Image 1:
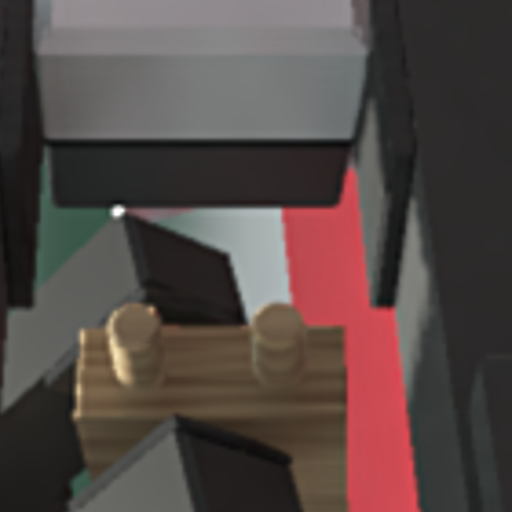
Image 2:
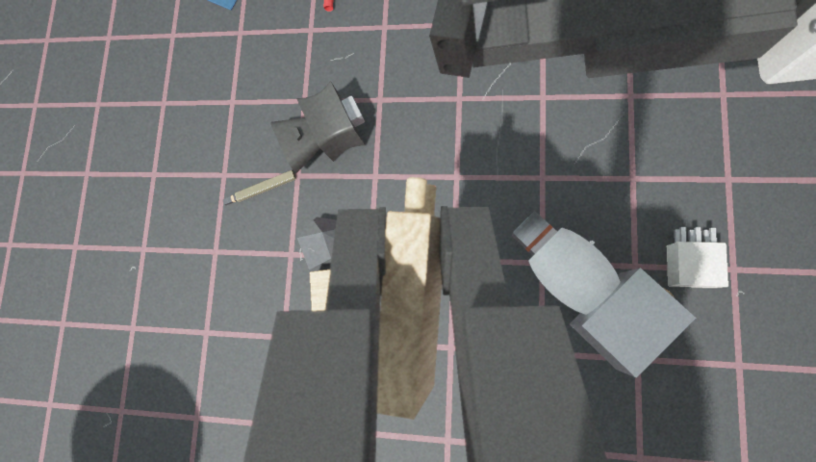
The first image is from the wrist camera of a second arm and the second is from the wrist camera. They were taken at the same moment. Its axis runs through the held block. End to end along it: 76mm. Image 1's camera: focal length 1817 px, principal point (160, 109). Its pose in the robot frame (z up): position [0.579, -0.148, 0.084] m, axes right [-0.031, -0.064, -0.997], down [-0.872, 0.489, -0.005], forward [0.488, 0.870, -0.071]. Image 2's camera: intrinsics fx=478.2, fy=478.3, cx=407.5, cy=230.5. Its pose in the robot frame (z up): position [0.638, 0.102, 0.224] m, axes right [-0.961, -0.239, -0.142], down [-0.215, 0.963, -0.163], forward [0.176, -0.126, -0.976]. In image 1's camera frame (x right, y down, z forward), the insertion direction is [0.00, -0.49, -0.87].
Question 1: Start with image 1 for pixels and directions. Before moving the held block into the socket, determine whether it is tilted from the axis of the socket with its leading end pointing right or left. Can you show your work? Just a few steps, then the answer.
Leading end at (205, 323)
20 mm back along its center line: (215, 400)
If it were straight, that would be at (202, 381)
The difference has a component of 13.5 px right
At about 7.46 px/mm, that's 13.5 / 7.46 = 1.8 mm
Its tail end leans asin(1.8 / 20) = 5° that way, so its leading end points left
Final answer: Left

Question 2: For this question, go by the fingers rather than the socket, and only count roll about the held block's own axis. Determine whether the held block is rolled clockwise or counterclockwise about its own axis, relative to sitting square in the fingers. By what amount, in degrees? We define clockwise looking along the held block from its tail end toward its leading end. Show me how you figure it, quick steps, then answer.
Across its leading end, its midline runs from (108, 324) to (303, 322)
Square in the fingers, that would run from (110, 345) to (300, 302)
So it's rolled about 14° counterclockwise
Final answer: 14° counterclockwise

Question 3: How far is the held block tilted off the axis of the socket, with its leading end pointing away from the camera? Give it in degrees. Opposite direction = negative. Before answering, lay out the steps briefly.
Leading end at (205, 323)
20 mm back along its center line: (215, 400)
If it were straight, that would be at (202, 381)
The difference has a component of 19.3 px closer to the camera
At about 7.07 px/mm, that's 19.3 / 7.07 = 2.7 mm
Its tail end leans asin(2.7 / 20) = 8° that way, so its leading end points farther from the camera
Final answer: 8

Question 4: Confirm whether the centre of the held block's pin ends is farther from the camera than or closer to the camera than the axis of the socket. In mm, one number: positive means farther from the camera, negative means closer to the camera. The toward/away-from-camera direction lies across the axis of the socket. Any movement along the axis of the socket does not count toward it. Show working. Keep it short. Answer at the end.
Image 1: leading end at (205, 323), socket at (195, 156)
Image 2: leading end at (422, 181), socket at (450, 58)
Let g be the gap along the axis, d the offset away from image 1's camera, and s the offset to the right in image 1
s ≈ 2.0 mm
In image 1 it looks 20.8 mm out along the axis: 0.47 g - 0.88 d + 0.01 s = 20.8
In image 2 it looks 42.0 mm out along the axis: 0.91 g + 0.1 d + 0.39 s = 42.0
Solving: g = 45.2 mm, d = 0.5 mm
Final answer: 0.5

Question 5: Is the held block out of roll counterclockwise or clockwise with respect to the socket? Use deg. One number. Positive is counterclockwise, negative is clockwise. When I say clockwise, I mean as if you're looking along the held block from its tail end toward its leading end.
2

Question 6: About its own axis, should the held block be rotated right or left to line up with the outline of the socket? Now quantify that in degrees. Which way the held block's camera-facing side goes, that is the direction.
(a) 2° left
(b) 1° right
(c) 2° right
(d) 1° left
c
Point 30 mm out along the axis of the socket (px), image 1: (191, 275)
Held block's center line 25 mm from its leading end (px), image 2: (417, 252)
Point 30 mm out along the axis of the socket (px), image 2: (431, 139)
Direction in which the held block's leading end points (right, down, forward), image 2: [0.08, -1.00, 0.01]
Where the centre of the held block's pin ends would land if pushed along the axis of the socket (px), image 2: (451, 60)
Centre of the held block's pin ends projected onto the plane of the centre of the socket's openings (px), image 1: (215, 155)
